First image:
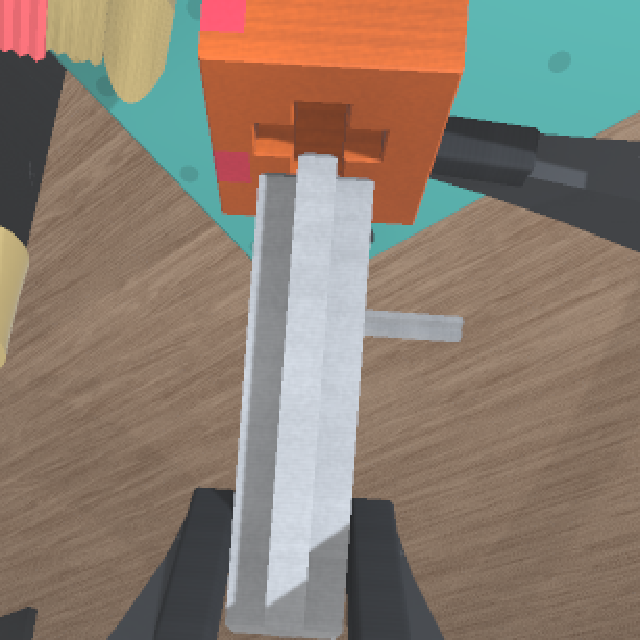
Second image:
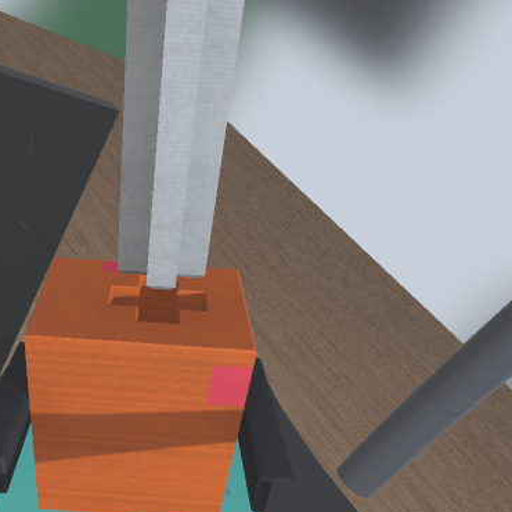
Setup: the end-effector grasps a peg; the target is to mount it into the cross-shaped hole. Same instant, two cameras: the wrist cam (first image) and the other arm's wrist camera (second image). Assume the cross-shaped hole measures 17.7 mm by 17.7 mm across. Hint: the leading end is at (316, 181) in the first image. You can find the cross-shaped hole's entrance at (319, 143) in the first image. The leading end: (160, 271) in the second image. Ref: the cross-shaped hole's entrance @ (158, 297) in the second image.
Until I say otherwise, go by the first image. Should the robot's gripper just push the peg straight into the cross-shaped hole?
Yes. It's lined up and straight, so slide it straight in.
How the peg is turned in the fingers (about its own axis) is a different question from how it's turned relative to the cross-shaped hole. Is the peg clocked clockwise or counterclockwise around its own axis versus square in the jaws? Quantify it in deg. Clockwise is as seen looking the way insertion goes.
0 degrees
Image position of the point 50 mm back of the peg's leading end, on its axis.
(289, 543)
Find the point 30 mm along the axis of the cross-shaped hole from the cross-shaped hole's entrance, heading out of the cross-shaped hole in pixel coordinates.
(303, 359)
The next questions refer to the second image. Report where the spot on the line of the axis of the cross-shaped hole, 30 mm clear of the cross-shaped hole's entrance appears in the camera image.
(174, 122)
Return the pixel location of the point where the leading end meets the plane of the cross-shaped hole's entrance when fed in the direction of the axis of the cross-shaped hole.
(158, 297)
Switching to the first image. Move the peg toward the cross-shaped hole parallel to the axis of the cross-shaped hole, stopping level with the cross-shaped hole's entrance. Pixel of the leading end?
(319, 143)
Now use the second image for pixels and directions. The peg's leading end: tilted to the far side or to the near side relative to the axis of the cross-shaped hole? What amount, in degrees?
0 degrees
